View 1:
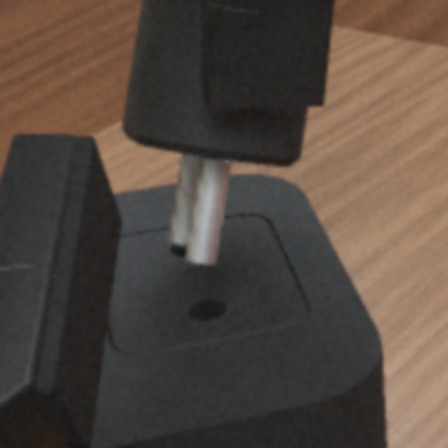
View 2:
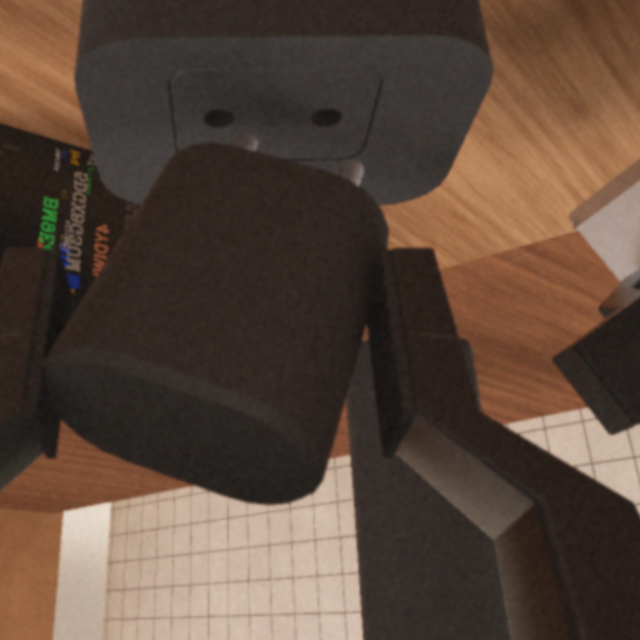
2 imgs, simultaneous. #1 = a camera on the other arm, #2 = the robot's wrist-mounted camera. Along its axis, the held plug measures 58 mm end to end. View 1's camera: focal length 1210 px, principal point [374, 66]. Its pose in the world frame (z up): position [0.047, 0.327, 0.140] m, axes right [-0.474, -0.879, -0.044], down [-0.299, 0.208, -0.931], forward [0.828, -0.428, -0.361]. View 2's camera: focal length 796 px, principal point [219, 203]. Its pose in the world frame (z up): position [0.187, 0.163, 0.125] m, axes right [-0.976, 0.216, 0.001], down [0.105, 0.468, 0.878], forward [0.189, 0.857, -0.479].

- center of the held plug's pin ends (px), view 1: [190, 254]
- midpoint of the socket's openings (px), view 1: [197, 277]
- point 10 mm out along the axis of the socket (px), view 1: [191, 219]
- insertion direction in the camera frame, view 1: [0.04, 0.93, 0.36]
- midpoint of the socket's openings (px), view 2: [272, 118]
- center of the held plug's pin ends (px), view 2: [298, 152]
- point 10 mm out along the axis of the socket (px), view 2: [274, 166]
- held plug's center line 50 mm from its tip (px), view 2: [197, 382]
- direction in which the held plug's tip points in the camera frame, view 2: [0.33, -0.65, 0.69]
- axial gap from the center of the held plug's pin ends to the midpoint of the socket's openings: 6.5 mm
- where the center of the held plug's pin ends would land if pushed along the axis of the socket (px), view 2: [296, 121]
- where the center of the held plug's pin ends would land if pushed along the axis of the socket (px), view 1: [194, 293]

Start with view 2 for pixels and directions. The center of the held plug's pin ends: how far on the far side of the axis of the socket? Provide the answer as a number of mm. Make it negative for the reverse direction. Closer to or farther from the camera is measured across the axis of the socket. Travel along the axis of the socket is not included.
1.5

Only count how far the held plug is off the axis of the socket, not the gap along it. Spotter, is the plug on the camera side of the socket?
No

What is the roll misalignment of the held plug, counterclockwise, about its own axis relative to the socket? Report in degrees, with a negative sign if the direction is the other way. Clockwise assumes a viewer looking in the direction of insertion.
-1

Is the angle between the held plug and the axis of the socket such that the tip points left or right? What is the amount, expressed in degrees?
right, 18°

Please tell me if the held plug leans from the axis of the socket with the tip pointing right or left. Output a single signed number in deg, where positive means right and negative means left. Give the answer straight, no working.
18

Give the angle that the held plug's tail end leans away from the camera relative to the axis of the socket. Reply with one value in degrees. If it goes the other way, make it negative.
-20

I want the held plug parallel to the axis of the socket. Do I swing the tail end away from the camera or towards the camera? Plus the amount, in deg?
away, 20°

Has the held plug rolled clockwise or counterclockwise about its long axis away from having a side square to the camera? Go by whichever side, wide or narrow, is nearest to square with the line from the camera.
counterclockwise

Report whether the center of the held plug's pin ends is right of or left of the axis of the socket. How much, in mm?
right, 4.2 mm

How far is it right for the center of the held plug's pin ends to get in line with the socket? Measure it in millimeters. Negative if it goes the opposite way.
-4.2

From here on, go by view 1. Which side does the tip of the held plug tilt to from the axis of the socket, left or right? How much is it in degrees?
left, 15°

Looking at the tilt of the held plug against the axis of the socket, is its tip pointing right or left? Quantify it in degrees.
left, 15°
